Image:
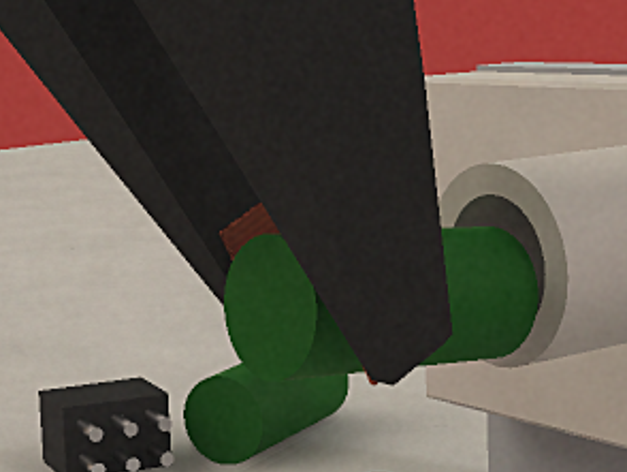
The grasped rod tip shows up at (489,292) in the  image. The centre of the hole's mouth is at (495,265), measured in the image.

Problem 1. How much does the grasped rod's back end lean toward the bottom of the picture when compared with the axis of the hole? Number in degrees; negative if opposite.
-5
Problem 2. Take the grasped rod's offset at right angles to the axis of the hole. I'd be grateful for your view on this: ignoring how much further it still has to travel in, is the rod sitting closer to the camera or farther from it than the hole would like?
farther
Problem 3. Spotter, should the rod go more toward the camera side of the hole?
Yes
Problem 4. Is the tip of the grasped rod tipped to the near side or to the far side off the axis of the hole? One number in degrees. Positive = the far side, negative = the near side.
+5
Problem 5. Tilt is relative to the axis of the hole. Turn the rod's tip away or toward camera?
toward
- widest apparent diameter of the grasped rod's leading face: 132 px
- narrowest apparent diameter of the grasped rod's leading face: 94 px
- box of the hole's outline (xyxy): [449, 194, 545, 337]
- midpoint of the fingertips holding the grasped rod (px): (356,349)
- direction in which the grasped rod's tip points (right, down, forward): [0.75, -0.03, 0.66]
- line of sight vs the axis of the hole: 49°
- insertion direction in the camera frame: [0.80, -0.12, 0.59]
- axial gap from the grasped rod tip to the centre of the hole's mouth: 0.14 cm
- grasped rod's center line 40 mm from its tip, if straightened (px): (281,330)
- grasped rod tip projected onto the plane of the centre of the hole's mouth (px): (496,291)
